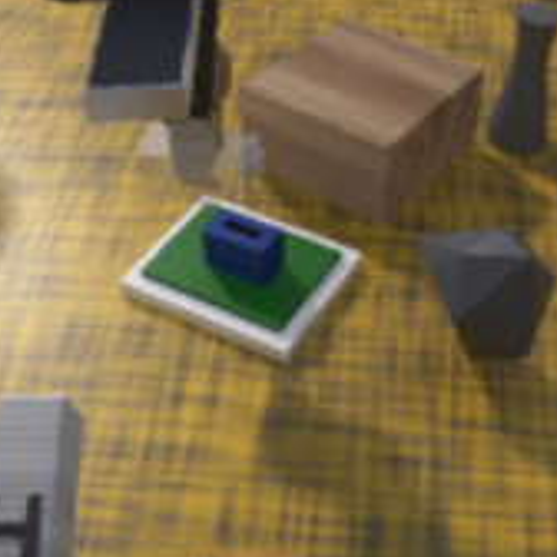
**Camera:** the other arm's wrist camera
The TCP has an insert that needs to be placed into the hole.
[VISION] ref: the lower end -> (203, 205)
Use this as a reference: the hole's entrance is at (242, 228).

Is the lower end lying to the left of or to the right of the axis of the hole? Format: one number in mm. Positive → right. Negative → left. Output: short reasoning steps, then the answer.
Lower end at (203, 205), hole at (242, 228)
Gap along the axis ≈ 9.3 mm
Pushed straight in, it lands at (206, 233)
Its miss has a component of 35.6 px left
Scale that way ≈ 4.03 px/mm
Offset = 35.6 / 4.03 = 8.8 mm
=> -8.8
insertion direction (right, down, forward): [-0.06, 0.58, 0.82]
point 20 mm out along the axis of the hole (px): (237, 165)
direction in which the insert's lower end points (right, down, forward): [-0.08, 0.51, 0.86]
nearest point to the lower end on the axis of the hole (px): (240, 200)
